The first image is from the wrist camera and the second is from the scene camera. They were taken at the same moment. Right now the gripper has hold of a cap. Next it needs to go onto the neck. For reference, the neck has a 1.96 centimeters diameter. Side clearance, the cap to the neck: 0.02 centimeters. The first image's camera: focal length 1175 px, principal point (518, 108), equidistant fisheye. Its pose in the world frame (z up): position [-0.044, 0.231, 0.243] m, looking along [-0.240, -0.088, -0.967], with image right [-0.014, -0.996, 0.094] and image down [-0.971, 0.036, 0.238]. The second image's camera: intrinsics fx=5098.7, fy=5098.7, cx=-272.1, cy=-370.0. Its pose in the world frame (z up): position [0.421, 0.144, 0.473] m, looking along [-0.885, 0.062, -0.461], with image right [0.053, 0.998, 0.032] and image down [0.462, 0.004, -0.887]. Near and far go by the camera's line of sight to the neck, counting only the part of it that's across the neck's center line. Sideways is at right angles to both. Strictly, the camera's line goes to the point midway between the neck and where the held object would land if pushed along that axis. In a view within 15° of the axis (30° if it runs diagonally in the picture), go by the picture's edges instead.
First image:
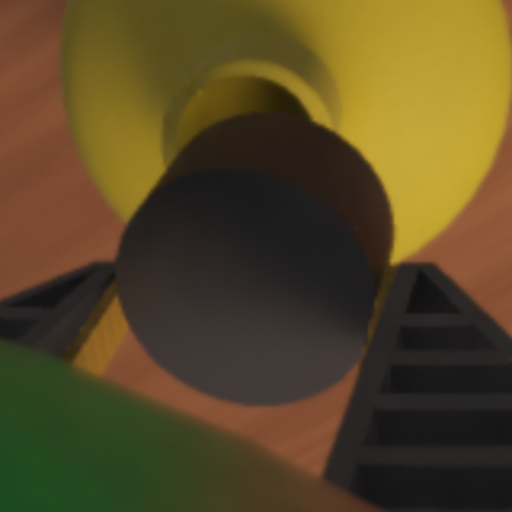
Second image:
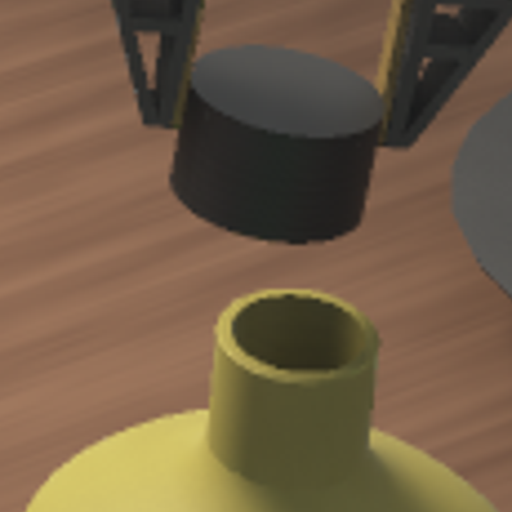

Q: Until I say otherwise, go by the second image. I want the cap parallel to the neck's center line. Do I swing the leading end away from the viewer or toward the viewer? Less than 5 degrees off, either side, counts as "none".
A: Away

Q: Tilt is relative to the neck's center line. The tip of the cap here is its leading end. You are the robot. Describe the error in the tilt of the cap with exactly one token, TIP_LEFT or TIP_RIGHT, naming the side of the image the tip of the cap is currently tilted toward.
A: TIP_LEFT

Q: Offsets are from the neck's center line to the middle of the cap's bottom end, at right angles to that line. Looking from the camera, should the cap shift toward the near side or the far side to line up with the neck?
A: Near side

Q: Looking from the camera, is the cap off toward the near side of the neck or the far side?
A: Far side
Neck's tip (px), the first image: (246, 146)
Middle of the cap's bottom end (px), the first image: (275, 224)
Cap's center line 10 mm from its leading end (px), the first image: (253, 271)
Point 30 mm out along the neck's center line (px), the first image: (202, 239)
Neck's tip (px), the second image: (298, 333)
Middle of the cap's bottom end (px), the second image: (265, 196)
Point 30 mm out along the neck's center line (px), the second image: (319, 122)
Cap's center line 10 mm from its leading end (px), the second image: (280, 122)
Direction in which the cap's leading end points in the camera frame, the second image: [-0.14, 0.92, 0.36]
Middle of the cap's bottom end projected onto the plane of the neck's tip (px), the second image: (254, 318)
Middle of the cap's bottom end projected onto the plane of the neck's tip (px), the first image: (292, 171)

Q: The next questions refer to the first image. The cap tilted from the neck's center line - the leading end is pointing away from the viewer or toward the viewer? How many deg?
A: 7.7 degrees toward
